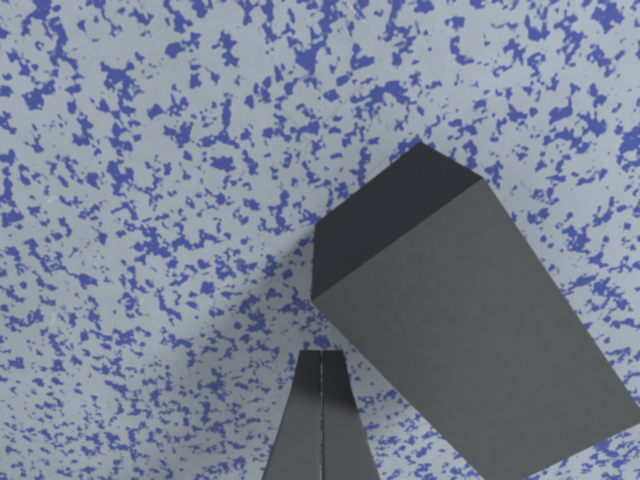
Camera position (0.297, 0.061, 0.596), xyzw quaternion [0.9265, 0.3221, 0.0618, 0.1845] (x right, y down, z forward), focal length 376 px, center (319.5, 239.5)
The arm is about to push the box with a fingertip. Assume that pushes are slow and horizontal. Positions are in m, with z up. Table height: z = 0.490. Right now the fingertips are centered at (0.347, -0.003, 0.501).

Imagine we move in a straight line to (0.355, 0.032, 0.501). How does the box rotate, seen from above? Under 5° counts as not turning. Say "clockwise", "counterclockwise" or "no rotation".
no rotation

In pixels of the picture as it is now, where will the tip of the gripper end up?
(415, 302)

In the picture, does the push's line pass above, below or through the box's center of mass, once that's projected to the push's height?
Through it
